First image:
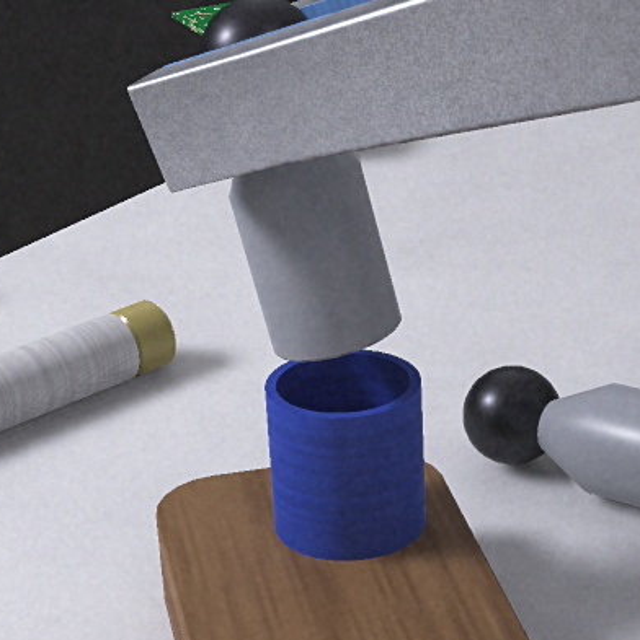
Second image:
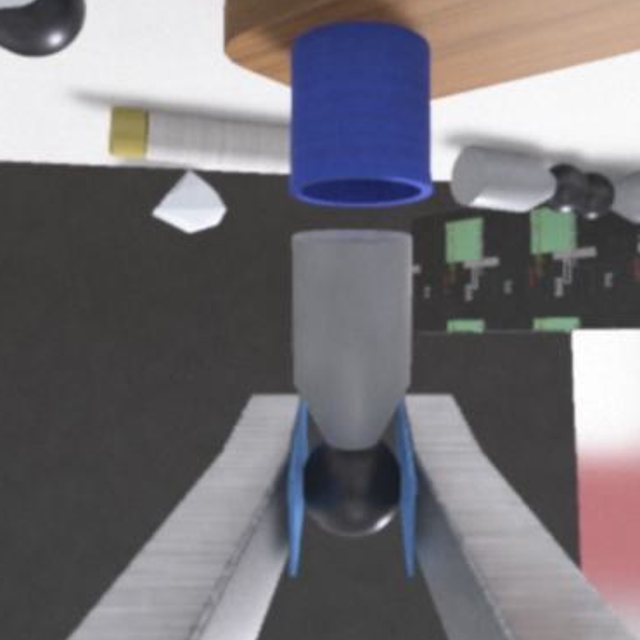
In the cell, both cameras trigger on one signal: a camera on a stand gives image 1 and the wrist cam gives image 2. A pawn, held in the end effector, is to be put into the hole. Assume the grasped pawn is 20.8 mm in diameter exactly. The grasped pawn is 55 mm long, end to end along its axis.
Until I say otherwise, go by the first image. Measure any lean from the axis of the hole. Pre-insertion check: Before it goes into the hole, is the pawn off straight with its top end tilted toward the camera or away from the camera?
Its top end is tilted 6.4° away from the camera.
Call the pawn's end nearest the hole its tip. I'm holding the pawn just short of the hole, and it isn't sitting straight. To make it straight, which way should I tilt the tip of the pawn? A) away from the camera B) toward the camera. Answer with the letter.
A
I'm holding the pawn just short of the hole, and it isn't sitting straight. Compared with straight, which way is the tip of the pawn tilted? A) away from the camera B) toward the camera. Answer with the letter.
B
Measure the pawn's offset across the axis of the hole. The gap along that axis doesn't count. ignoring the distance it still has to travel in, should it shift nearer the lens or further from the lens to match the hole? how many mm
nearer the lens, 1.8 mm
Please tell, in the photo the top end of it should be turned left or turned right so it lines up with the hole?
right
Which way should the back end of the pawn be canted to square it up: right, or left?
It should be canted right.
